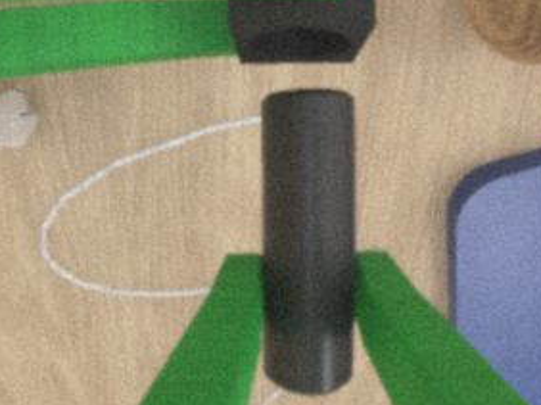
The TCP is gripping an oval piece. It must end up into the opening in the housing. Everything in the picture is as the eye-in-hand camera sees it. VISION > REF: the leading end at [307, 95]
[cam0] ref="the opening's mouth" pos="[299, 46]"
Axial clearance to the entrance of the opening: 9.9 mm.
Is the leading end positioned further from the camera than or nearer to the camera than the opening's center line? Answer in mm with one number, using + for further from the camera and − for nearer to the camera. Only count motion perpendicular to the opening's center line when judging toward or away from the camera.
3.0
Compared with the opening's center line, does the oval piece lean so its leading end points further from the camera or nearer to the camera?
Nearer
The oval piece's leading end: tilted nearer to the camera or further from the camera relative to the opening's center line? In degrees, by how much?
2° nearer
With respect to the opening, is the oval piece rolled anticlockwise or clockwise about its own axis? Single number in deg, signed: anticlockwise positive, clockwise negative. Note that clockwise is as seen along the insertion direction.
-5
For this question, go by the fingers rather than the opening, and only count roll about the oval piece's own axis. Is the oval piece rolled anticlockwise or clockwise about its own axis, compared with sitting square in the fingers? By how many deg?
5° clockwise
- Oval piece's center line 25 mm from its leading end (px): [308, 213]
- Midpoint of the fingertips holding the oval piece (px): [307, 280]
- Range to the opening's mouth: 12.3 cm
